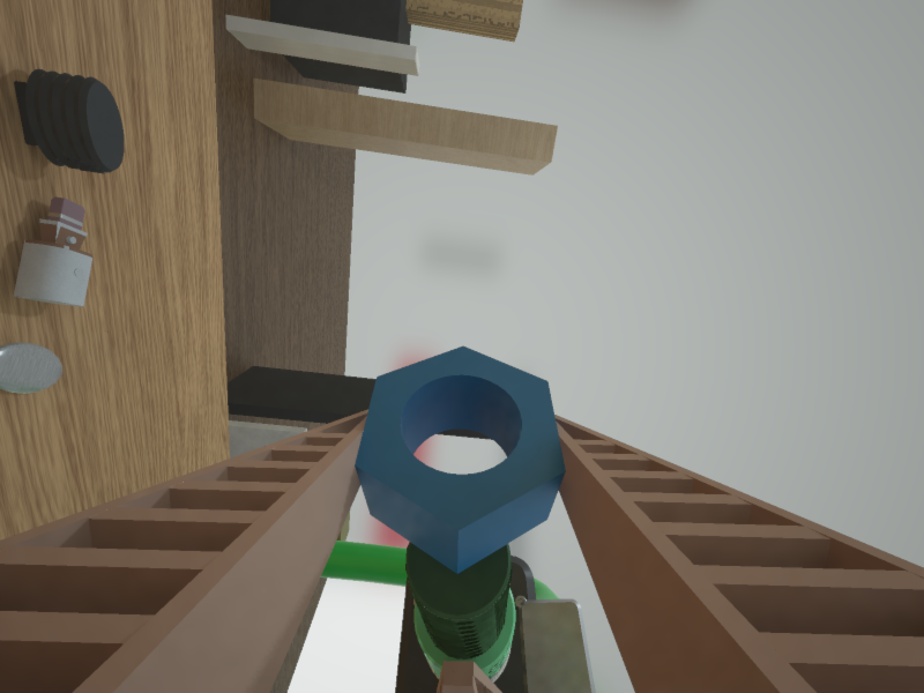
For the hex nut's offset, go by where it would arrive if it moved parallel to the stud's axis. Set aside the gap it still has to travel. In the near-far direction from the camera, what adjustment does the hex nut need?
Move it nearer the camera.

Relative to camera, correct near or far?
Near

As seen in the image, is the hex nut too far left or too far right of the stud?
Too far right

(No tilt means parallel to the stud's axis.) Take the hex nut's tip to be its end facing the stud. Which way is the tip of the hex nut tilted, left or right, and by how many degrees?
Left, 3 degrees

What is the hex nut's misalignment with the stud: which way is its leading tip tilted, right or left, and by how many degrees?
Left, 3 degrees

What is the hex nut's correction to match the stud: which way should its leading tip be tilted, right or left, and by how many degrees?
Right, 3 degrees
